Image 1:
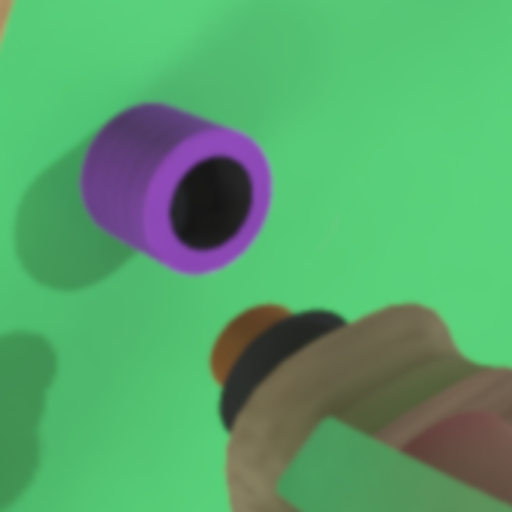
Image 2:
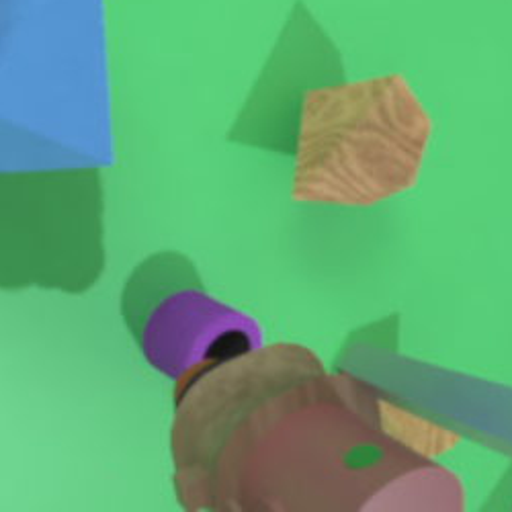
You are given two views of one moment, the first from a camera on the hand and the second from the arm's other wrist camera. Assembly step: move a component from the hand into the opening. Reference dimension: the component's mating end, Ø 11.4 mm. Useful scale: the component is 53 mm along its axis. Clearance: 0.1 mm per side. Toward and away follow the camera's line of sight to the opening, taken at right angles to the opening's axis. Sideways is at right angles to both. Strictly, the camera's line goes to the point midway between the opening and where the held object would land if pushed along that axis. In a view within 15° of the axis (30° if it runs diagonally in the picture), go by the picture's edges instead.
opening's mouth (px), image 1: [212, 203]
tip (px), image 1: [252, 345]
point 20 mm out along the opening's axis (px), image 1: [322, 254]
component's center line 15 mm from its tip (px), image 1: [331, 416]
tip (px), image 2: [202, 388]
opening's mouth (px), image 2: [226, 358]
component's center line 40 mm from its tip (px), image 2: [342, 496]
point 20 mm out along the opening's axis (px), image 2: [299, 397]
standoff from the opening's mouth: 10.7 mm
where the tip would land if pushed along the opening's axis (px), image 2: [166, 365]
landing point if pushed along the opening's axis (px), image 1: [198, 313]

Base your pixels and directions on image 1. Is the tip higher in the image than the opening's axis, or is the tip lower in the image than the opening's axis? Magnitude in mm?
lower, 12.1 mm

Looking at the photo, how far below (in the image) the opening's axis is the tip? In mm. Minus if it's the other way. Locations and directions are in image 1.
12.1

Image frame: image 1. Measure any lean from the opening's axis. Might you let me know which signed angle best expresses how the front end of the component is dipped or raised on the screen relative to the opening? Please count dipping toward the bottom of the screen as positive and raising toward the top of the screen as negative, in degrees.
-9°

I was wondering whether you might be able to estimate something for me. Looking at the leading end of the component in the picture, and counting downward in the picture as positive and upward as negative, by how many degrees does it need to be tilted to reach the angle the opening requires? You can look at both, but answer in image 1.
+9°
